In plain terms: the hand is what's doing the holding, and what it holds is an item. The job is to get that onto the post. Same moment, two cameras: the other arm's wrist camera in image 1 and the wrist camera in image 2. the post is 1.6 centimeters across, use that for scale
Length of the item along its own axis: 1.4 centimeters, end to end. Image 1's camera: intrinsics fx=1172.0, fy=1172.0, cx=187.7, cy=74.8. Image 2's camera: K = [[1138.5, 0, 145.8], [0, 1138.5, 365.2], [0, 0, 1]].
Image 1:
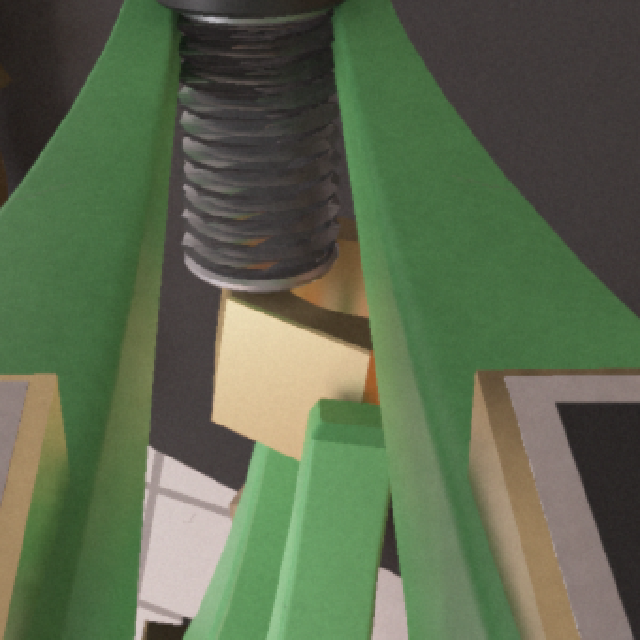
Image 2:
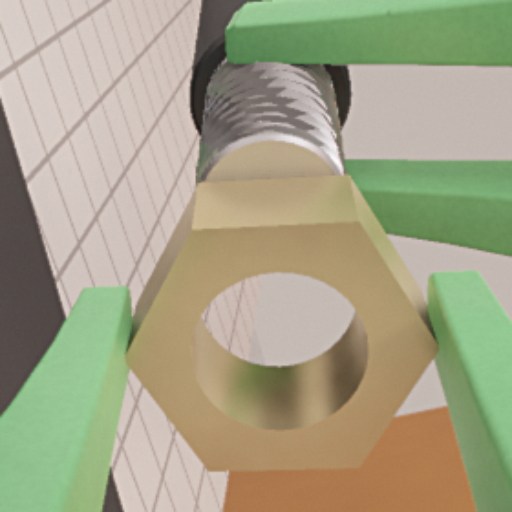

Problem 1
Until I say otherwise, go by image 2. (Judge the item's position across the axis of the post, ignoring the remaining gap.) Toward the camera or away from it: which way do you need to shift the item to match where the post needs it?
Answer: Toward
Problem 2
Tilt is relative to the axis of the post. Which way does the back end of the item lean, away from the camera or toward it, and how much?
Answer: Toward the camera, 8 degrees.
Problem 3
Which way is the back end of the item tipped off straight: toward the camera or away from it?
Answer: The back end is tipped toward the camera.
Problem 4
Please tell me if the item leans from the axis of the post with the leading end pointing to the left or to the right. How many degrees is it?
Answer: 0°
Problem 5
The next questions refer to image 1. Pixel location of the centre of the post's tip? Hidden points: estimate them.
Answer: (261, 258)
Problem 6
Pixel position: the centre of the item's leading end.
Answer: (355, 276)
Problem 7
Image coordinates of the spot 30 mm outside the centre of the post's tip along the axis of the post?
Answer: (267, 508)
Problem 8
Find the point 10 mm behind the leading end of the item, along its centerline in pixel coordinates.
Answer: (341, 363)
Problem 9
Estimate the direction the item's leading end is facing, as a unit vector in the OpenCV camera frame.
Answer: [0.10, -0.95, -0.30]
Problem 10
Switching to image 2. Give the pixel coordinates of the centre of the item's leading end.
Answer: (277, 295)
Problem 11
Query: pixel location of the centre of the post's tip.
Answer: (270, 206)
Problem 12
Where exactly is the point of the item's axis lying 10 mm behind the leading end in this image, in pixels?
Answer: (278, 337)
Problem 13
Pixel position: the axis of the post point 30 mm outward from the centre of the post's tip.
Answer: (272, 382)
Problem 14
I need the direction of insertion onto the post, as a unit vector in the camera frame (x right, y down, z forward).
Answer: [0.08, -0.58, 0.81]
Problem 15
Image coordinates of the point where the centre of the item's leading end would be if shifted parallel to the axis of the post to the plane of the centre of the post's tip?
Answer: (277, 285)
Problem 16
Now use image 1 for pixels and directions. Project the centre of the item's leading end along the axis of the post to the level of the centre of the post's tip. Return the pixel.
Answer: (355, 258)
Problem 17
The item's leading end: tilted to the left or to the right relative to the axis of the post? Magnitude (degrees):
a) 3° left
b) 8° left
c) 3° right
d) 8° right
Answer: d
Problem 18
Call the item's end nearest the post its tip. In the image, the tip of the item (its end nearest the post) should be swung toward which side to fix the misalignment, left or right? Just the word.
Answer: left
